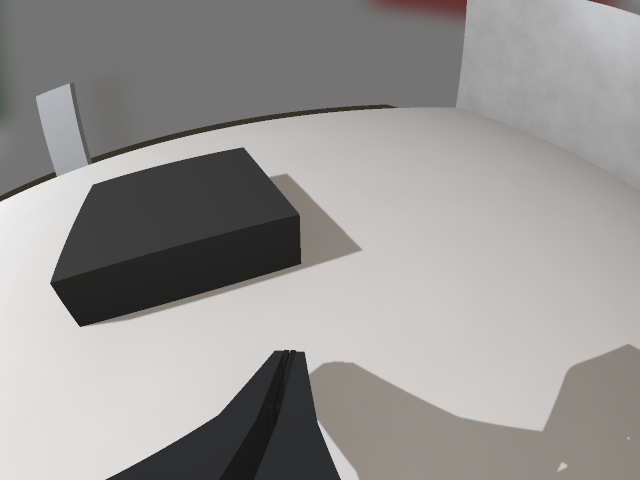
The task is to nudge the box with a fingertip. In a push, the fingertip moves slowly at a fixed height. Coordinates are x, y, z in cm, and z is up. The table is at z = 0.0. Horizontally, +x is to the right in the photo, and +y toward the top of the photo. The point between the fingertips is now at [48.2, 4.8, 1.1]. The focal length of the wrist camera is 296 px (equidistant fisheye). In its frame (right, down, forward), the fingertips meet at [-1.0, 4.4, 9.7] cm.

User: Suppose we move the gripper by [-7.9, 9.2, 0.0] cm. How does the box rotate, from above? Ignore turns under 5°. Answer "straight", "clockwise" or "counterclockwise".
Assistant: straight

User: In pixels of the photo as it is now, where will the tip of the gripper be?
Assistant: [176, 223]

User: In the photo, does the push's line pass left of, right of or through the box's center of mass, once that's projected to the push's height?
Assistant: Through it

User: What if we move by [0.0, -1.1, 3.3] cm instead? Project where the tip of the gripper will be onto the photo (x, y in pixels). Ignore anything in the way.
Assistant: [278, 341]

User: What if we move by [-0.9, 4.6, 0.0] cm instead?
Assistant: [277, 278]
